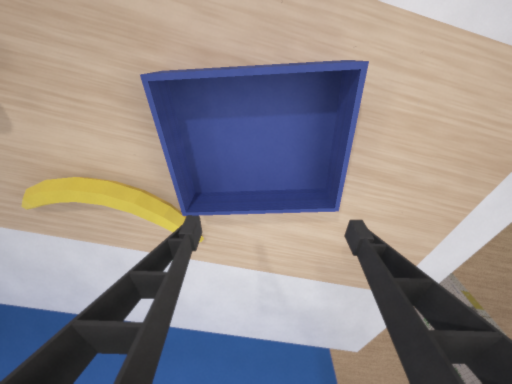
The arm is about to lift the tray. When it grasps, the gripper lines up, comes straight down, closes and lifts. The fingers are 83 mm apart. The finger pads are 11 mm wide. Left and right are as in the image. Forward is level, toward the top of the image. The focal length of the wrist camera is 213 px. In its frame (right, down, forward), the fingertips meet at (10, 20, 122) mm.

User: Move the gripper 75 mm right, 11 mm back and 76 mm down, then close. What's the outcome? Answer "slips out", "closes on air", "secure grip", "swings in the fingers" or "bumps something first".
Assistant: secure grip

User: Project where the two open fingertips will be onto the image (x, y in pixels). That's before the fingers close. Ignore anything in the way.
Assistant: (306, 177) and (400, 179)

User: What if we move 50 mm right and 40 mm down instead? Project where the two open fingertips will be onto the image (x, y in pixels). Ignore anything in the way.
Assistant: (283, 188) and (398, 191)

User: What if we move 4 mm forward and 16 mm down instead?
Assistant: (206, 202) and (339, 205)

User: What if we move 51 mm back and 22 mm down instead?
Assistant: (217, 254) and (321, 257)

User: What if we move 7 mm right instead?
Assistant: (214, 224) and (359, 228)

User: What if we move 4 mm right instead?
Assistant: (209, 223) and (354, 227)

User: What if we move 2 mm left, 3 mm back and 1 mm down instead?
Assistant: (198, 226) and (340, 230)

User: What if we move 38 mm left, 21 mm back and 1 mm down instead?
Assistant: (147, 247) and (277, 250)

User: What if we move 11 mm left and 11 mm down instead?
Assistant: (187, 211) and (321, 215)
